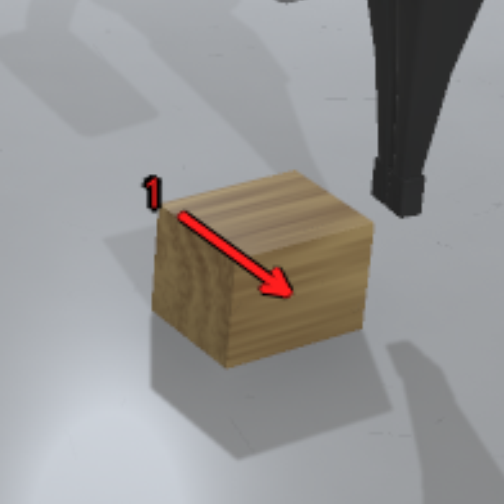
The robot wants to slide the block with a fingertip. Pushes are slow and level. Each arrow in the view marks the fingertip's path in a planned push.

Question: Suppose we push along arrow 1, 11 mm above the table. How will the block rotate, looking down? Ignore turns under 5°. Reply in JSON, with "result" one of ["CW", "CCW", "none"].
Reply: {"result": "CW"}
